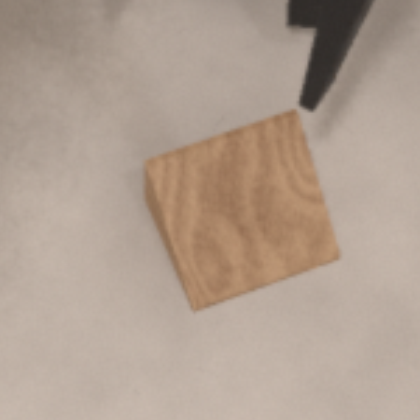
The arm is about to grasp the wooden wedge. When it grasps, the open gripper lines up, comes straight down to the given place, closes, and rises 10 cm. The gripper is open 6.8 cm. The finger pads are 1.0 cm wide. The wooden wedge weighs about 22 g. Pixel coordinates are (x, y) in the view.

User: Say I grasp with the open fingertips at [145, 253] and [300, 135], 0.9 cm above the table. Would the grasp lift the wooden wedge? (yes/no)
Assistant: yes
